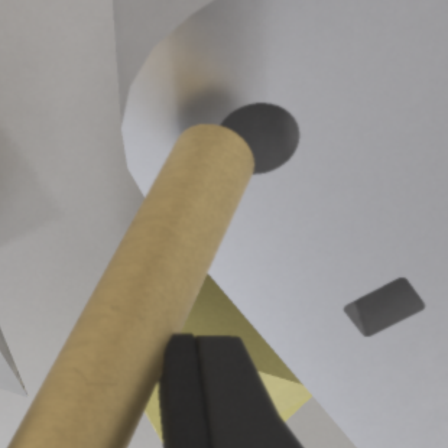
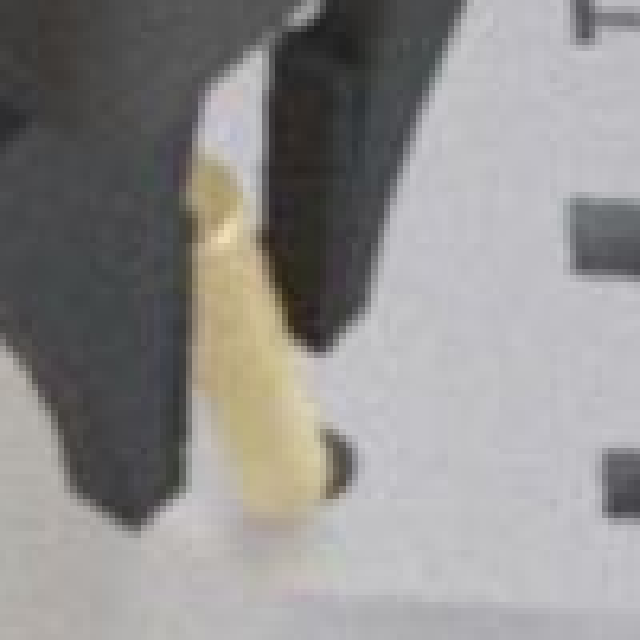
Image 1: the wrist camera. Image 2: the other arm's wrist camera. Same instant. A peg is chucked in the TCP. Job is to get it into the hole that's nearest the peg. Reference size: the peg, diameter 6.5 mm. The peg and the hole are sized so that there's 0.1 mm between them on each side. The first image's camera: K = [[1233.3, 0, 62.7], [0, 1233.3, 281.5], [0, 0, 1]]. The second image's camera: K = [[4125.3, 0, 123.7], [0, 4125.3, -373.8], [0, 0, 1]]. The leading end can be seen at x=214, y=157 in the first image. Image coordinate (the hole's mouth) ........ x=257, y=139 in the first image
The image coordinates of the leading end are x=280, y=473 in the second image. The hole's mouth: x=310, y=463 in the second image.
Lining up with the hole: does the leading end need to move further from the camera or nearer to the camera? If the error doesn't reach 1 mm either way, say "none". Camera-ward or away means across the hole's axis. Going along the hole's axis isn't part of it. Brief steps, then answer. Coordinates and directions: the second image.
The second image: leading end at x=280, y=473, hole at x=310, y=463
The first image: leading end at x=214, y=157, hole at x=257, y=139
Let g be the gap along the axis, d the offset away from the second image's camera, and s the offset to the right in the second image
s ≈ -1.9 mm
In the second image it looks -0.9 mm out along the axis: 0.62 g + 0.78 d = -0.9
In the first image it looks -3.5 mm across the axis (right is positive): 0.96 d + 0.28 s = -3.5
Solving: g = 2.4 mm, d = -3.1 mm
Answer: Further
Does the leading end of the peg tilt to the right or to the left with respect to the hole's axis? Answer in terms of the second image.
Right
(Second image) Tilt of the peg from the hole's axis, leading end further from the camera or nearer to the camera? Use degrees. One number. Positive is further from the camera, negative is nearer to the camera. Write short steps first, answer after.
Leading end at x=280, y=473
30 mm back along its center line: x=219, y=302
If it were straight, that would be at x=313, y=166
The difference has a component of 123.4 px nearer to the camera
At about 12.41 px/mm, that's 123.4 / 12.41 = 9.9 mm
Its tail end leans asin(9.9 / 30) = 19° that way, so its leading end points further from the camera
Answer: 19
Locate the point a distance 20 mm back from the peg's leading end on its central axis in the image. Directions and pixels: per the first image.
x=131, y=322
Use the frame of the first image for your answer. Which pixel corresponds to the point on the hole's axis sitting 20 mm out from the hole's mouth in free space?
x=293, y=299
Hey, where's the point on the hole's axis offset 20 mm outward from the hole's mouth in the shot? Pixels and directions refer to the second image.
x=332, y=266
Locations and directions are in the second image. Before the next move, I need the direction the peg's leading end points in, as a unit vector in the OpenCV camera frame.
[0.15, 0.52, 0.84]
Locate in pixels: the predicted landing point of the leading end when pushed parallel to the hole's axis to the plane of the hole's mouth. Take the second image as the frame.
x=278, y=497
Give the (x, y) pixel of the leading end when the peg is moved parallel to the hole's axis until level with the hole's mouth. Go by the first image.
x=211, y=140
